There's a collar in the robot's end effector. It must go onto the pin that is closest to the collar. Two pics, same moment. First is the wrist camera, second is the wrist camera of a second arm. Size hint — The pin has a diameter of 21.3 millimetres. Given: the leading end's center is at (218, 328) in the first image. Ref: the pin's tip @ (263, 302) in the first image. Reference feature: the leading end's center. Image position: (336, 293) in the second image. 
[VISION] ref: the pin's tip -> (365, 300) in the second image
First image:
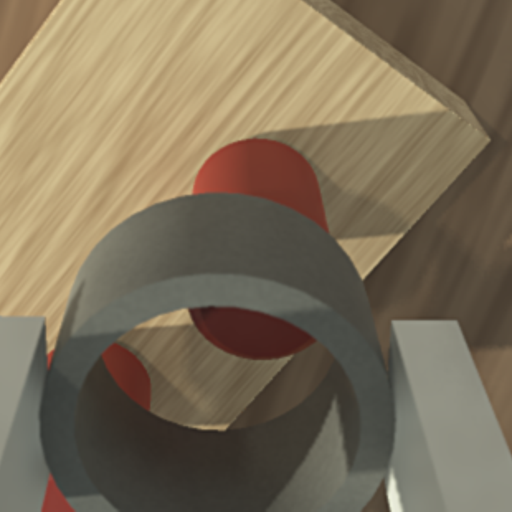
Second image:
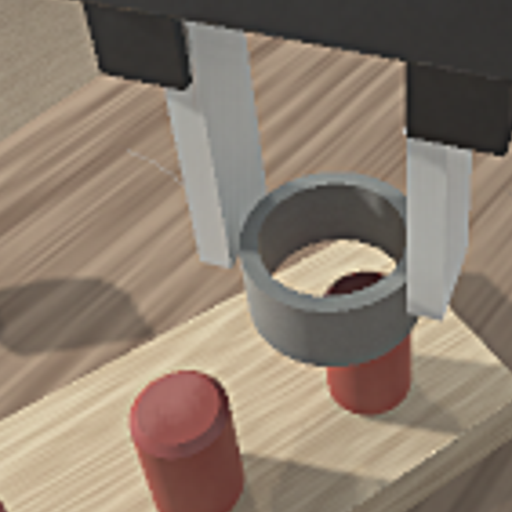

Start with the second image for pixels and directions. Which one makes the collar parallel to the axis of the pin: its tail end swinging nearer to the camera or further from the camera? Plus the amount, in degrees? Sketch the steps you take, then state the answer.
Leading end at (336, 293)
10 mm back along its center line: (334, 265)
If it were straight, that would be at (334, 265)
The difference has a component of 0.0 px further from the camera
At about 3.44 px/mm, that's 0.0 / 3.44 = 0.0 mm
Its tail end leans asin(0.0 / 10) = 0° that way
=> 0°
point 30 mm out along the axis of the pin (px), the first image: (275, 465)
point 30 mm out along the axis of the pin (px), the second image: (360, 211)
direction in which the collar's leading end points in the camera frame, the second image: [0.01, 0.76, 0.65]
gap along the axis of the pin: 2.9 mm
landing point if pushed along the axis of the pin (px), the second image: (337, 301)
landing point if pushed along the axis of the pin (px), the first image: (218, 316)
